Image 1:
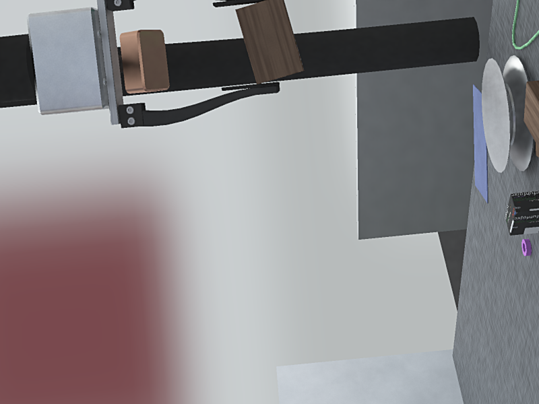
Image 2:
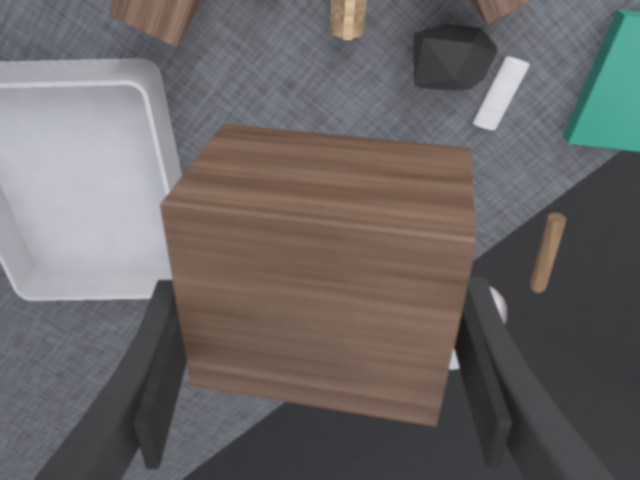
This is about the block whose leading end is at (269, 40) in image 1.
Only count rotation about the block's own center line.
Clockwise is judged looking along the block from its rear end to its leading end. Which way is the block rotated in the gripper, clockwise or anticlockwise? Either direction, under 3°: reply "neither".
clockwise
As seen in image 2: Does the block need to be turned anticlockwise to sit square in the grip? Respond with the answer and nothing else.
yes
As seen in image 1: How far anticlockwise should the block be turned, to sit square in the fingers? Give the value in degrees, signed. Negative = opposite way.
-11
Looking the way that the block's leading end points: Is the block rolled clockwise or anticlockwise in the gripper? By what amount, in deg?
clockwise, 11°
